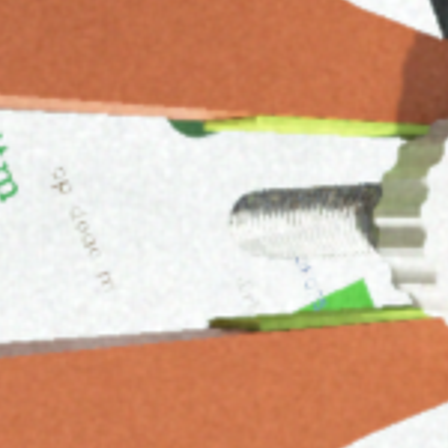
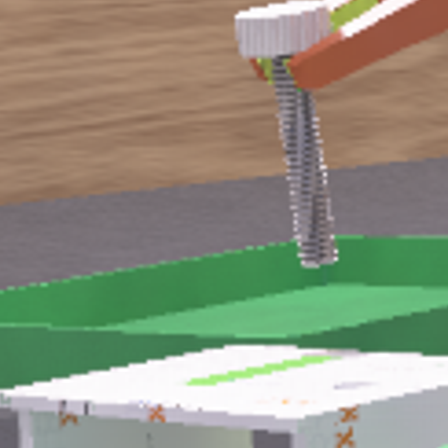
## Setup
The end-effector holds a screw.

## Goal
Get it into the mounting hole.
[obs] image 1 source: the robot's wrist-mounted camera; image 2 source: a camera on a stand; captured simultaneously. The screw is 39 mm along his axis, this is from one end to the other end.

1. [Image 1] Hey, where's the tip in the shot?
[258, 223]
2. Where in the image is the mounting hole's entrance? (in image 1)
[199, 99]
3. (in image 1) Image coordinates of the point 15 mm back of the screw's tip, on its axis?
[340, 222]
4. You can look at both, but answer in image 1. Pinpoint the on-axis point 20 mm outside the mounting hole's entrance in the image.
[266, 97]
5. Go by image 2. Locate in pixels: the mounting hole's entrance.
[354, 384]
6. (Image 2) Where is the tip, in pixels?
[319, 261]
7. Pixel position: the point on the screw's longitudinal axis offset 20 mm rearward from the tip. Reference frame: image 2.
[300, 134]
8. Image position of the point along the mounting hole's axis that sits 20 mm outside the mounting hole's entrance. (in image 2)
[345, 253]
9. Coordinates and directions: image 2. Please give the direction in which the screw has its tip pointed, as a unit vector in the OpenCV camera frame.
[0.14, 0.97, 0.19]
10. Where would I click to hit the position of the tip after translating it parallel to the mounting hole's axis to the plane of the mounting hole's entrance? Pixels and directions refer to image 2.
[328, 377]
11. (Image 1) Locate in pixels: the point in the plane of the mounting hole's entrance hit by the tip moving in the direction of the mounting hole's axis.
[199, 211]
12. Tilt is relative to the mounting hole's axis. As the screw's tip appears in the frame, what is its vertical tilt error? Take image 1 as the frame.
Tip tilted down
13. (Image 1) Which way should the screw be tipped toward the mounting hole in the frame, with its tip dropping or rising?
rising
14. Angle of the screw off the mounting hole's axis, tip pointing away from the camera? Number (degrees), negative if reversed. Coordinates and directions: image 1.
-6
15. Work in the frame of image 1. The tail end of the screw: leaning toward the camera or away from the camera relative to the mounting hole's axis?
Away
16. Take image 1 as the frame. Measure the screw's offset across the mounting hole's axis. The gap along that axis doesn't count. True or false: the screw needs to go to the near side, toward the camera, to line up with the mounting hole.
True
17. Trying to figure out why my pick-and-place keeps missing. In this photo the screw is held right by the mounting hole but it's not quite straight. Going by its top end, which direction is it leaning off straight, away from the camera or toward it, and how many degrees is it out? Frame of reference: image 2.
Toward the camera, 6°
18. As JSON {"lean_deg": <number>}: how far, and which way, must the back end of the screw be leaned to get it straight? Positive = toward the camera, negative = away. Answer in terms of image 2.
{"lean_deg": -6}
